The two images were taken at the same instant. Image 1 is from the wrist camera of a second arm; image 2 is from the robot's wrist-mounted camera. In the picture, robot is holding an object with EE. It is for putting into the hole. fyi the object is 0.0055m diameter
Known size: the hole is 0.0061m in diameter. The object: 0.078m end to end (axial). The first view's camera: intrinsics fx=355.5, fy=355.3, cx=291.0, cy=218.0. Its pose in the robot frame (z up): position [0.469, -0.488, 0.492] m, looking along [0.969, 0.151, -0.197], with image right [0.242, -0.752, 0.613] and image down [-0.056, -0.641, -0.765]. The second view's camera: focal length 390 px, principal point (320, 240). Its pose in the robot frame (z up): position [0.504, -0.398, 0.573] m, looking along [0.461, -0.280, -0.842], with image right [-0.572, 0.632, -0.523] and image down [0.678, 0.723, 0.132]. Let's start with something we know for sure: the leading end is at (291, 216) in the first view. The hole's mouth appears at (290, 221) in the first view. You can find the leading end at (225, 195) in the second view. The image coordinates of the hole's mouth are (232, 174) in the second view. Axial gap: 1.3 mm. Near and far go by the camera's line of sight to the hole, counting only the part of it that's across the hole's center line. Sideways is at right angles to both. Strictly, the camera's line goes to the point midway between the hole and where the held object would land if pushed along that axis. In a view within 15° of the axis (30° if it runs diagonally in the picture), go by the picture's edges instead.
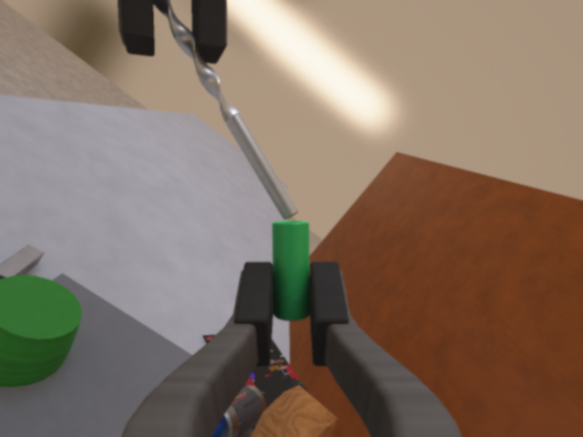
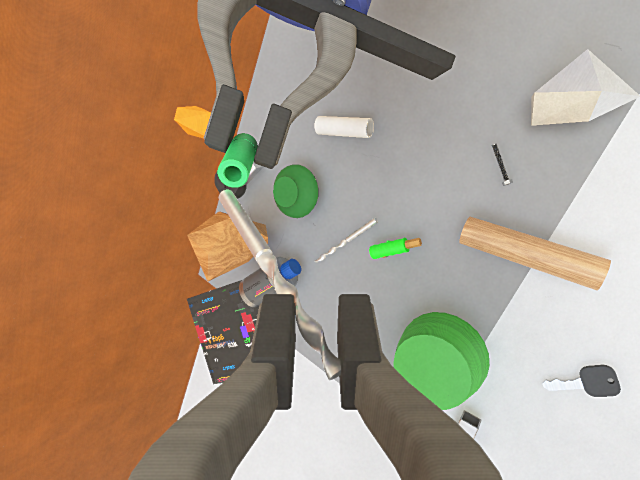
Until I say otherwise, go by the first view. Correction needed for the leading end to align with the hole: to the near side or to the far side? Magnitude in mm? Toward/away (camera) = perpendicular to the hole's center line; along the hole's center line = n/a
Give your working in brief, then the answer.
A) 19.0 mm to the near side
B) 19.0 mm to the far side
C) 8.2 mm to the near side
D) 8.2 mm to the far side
The first view: leading end at (291, 216), hole at (290, 221)
The second view: leading end at (225, 195), hole at (232, 174)
Let g be the gap along the axis, d the offset away from the first view's camera, and s the offset to the right in the first view
s ≈ 0.4 mm
In the first view it looks 1.8 mm out along the axis: 1.0 g + 0.06 d = 1.8
In the second view it looks 7.9 mm out along the axis: 0.46 g + 0.88 d + 0.1 s = 7.9
Solving: g = 1.3 mm, d = 8.2 mm
So: C
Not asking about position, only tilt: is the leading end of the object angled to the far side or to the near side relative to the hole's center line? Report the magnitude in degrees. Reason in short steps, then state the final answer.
If it were straight, the object would be seen about 87° from end-on
It's seen about 85° from end-on
Its back end leans 87 - 85 = 2° to the near side, so its leading end points to the far side
So: far side, 2°
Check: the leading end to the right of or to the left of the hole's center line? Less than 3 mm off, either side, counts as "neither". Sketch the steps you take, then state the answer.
Leading end at (291, 216), hole at (290, 221)
Gap along the axis ≈ 1.3 mm
Pushed straight in, it lands at (291, 220)
Its miss has a component of 1.3 px right
Scale that way ≈ 3.32 px/mm
Offset = 1.3 / 3.32 = 0.4 mm
So: neither
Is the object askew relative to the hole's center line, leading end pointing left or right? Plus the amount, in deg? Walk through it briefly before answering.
Leading end at (291, 216)
50 mm back along its center line: (206, 73)
If it were straight, that would be at (289, 52)
The difference has a component of 83.0 px left
At about 3.31 px/mm, that's 83.0 / 3.31 = 25.1 mm
Its back end leans asin(25.1 / 50) = 30° that way, so its leading end points right
So: right, 30°
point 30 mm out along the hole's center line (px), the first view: (289, 116)
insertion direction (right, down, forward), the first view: [0.01, 1.00, 0.05]
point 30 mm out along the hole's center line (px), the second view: (214, 218)
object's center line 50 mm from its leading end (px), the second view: (286, 290)
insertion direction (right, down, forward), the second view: [-0.01, -0.57, 0.82]
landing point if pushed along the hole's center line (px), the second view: (226, 193)
